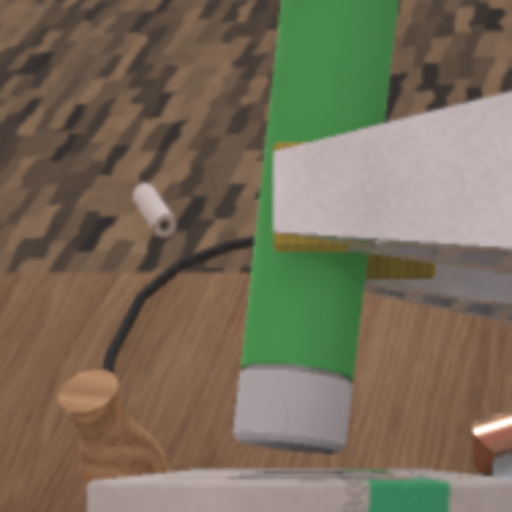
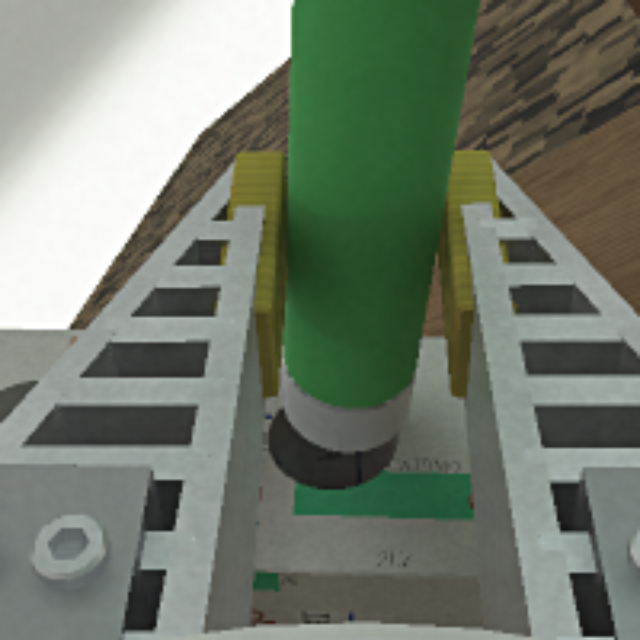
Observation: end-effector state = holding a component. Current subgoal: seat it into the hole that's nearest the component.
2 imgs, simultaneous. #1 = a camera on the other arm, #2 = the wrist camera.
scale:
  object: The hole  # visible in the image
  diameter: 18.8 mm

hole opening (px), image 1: [308, 471]
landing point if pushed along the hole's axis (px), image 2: [346, 418]
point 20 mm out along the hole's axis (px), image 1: [309, 342]
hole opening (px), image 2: [332, 436]
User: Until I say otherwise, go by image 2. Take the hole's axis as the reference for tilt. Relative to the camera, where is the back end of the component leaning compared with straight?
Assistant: Toward the camera
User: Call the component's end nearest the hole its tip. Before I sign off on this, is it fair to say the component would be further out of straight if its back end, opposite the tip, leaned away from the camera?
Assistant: No
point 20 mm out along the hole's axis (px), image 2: [329, 337]
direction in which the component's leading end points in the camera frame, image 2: [-0.03, 0.70, 0.71]
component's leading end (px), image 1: [288, 446]
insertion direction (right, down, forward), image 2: [0.04, 0.78, 0.63]
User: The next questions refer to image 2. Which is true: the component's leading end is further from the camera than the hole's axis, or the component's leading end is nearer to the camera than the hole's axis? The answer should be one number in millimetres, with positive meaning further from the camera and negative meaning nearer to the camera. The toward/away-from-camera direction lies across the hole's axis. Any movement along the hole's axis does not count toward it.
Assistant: 3.2
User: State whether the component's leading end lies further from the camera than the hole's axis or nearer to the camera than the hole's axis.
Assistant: further
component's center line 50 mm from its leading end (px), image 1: [325, 129]
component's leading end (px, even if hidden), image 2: [345, 400]
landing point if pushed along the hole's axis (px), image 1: [288, 471]
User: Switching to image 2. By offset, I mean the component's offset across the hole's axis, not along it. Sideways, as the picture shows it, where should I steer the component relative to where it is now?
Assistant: Further left
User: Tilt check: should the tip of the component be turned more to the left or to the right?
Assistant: right
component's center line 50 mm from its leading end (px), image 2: [371, 139]
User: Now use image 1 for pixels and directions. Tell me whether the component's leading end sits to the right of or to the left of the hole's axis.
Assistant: left
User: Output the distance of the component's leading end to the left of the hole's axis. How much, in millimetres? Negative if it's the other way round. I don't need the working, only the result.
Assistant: 3.3
